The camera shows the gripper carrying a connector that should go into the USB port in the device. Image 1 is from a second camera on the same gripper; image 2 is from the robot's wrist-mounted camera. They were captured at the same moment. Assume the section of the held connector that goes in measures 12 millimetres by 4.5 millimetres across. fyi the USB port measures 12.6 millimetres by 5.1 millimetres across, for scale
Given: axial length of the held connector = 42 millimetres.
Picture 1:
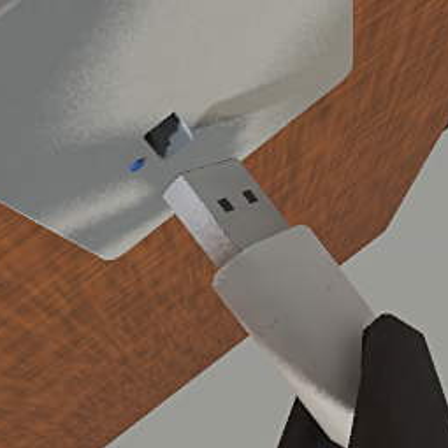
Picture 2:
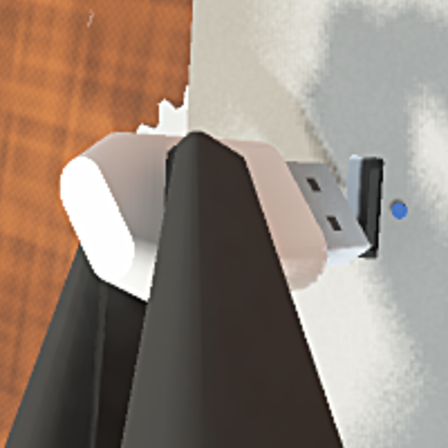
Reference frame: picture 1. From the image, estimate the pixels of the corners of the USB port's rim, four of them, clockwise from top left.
(142, 136), (176, 109), (194, 138), (163, 162)
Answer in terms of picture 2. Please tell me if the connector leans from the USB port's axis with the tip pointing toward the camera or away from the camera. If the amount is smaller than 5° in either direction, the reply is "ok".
ok
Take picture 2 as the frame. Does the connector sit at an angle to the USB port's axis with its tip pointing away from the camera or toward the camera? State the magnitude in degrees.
away, 1°
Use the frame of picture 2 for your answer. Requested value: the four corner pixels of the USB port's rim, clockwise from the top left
(348, 155), (384, 157), (377, 259), (342, 255)
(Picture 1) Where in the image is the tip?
(199, 175)
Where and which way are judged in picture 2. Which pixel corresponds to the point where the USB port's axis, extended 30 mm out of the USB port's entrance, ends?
(211, 211)
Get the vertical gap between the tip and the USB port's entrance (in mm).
6.1 mm
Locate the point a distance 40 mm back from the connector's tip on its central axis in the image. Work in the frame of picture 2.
(110, 218)
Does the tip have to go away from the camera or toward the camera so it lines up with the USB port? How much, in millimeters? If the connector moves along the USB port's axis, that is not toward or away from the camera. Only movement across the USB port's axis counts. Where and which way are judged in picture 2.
toward, 0.1 mm
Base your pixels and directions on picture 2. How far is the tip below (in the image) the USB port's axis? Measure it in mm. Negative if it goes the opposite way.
0.7
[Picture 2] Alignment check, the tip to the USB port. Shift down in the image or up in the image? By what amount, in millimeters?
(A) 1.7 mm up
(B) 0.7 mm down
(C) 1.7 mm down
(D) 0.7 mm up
D
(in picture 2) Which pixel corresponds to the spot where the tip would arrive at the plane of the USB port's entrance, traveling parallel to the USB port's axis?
(362, 213)
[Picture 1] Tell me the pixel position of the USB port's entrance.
(169, 137)
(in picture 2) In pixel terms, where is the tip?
(335, 213)
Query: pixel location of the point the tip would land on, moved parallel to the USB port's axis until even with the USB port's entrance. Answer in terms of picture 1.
(168, 136)
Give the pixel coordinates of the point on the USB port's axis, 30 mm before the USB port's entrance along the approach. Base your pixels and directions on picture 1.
(320, 325)
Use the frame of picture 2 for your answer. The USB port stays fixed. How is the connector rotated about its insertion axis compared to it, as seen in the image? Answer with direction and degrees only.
counterclockwise 37 degrees
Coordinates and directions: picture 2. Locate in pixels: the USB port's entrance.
(363, 207)
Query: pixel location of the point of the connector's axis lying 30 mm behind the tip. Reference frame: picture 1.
(347, 365)
